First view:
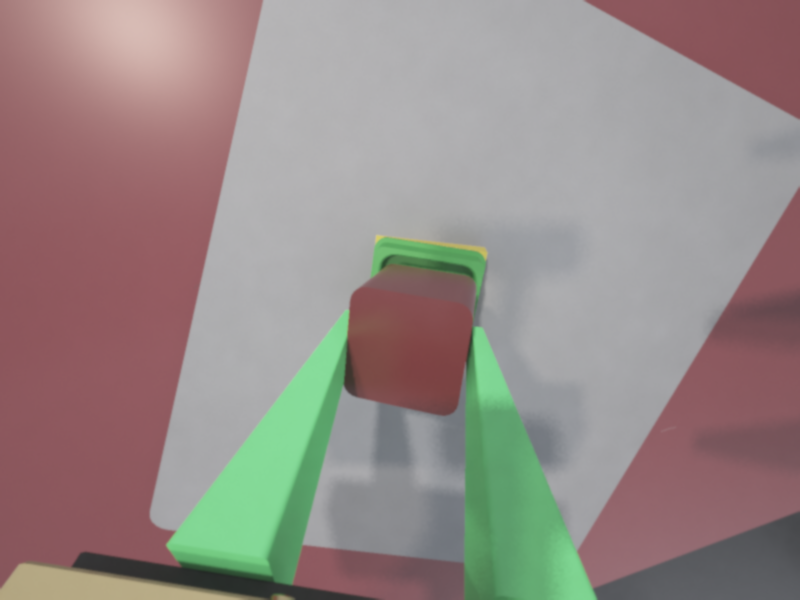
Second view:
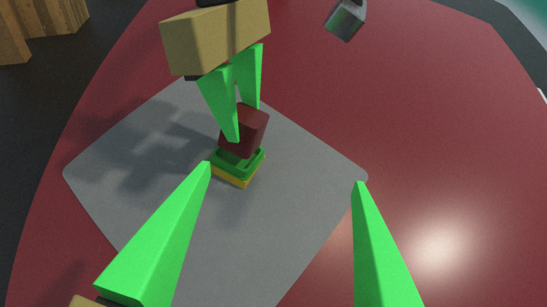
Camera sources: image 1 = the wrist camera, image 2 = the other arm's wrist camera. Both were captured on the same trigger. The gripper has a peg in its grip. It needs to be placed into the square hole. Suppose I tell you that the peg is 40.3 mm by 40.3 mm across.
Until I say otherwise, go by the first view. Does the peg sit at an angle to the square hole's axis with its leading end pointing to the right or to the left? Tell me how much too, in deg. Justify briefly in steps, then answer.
Leading end at [423, 315]
30 mm back along its center line: [410, 341]
If it were straight, that would be at [421, 345]
The difference has a component of 11.3 px to the left
At about 2.83 px/mm, that's 11.3 / 2.83 = 4.0 mm
Its tail end leans asin(4.0 / 30) = 8° that way, so its leading end points to the right
Final answer: Right, 8°

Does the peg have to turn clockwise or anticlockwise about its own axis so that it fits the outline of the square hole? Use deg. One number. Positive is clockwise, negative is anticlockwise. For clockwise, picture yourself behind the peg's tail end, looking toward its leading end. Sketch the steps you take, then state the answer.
Across its leading end, its midline runs from [377, 307] to [470, 324]
Matched to the square hole, that would run from [377, 306] to [470, 325]
So it's rolled about 2° anticlockwise
Final answer: 2

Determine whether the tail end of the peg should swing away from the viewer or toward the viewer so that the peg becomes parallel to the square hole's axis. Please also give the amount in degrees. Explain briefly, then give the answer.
Leading end at [423, 315]
30 mm back along its center line: [410, 341]
If it were straight, that would be at [421, 345]
The difference has a component of 3.3 px toward the viewer
At about 2.58 px/mm, that's 3.3 / 2.58 = 1.3 mm
Its tail end leans asin(1.3 / 30) = 2° that way, so its leading end points away from the viewer
Final answer: Away, 2°

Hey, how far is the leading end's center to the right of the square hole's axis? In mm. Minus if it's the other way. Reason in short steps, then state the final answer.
Leading end at [423, 315], square hole at [422, 305]
Gap along the axis ≈ 12.1 mm
Pushed straight in, it lands at [423, 306]
Its miss has a component of 1.8 px to the right
Scale that way ≈ 2.21 px/mm
Offset = 1.8 / 2.21 = 0.8 mm
Final answer: 0.8
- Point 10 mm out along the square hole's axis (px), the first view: [421, 313]
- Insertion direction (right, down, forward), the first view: [0.08, -0.30, 0.95]
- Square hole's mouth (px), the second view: [238, 151]
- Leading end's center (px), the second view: [239, 144]
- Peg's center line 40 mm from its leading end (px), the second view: [247, 115]
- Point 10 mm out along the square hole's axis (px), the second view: [239, 145]
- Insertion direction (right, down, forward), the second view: [-0.20, 0.70, 0.68]
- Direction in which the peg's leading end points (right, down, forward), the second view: [-0.28, 0.76, 0.59]
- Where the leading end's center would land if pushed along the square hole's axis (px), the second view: [238, 151]

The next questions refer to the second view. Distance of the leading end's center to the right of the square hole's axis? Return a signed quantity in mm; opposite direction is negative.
-0.4
